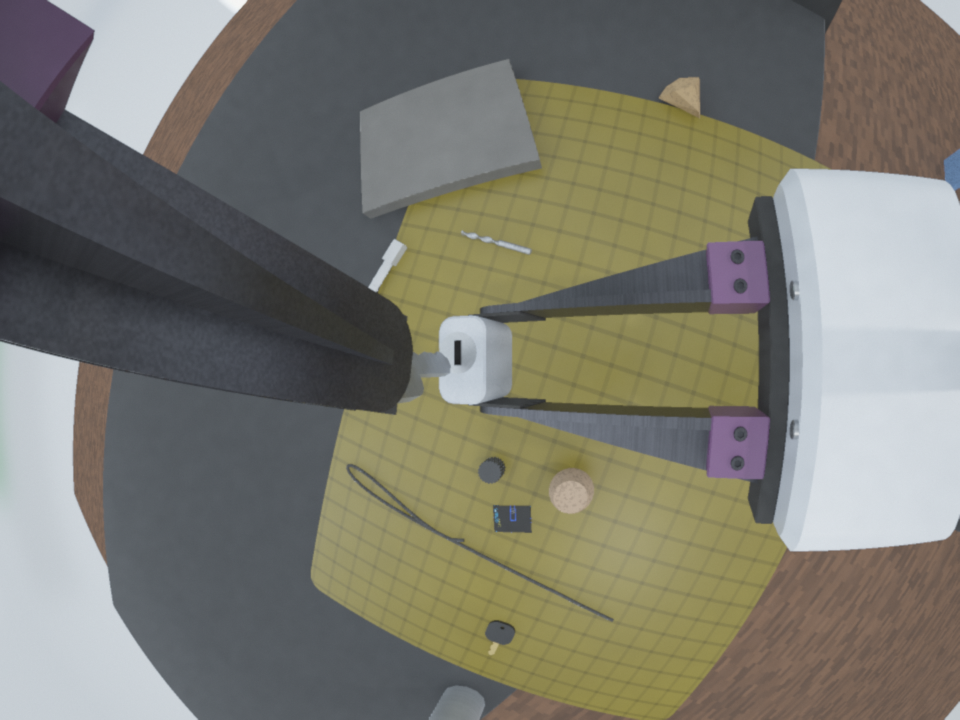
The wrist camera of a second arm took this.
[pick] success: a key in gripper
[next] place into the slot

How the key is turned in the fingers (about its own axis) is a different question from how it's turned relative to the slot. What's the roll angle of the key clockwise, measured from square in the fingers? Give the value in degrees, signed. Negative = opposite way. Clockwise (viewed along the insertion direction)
-28

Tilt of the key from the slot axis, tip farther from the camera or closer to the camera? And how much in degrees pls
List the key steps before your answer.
If it were straight, the key would be seen about 29° from end-on
It's seen about 26° from end-on
Its back end leans 29 - 26 = 3° closer to the camera, so its tip points farther from the camera
Answer: 3 degrees farther

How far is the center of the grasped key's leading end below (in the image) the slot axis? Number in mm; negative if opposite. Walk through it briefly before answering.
Tip at (446, 363), slot at (457, 352)
Gap along the axis ≈ 4.2 mm
Pushed straight in, it lands at (452, 363)
Its miss has a component of 10.9 px down in the image
Scale that way ≈ 3.02 px/mm
Offset = 10.9 / 3.02 = 3.6 mm
Answer: 3.6

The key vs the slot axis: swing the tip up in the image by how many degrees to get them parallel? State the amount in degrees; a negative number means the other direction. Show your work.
Tip at (446, 363)
20 mm back along its center line: (414, 362)
If it were straight, that would be at (411, 364)
The difference has a component of 1.4 px up in the image
At about 3.63 px/mm, that's 1.4 / 3.63 = 0.4 mm
Its back end leans asin(0.4 / 20) = 1° that way, so its tip points down in the image
Answer: 1

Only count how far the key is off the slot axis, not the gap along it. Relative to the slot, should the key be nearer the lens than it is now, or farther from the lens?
Nearer

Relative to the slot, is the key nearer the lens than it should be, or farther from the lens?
Farther

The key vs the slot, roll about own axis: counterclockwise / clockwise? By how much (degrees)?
28 degrees counterclockwise

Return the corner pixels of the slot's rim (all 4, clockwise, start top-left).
(453, 340), (461, 340), (461, 365), (453, 365)

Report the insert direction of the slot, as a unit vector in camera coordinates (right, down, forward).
[0.41, 0.00, 0.91]

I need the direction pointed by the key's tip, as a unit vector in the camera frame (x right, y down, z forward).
[0.36, 0.02, 0.93]
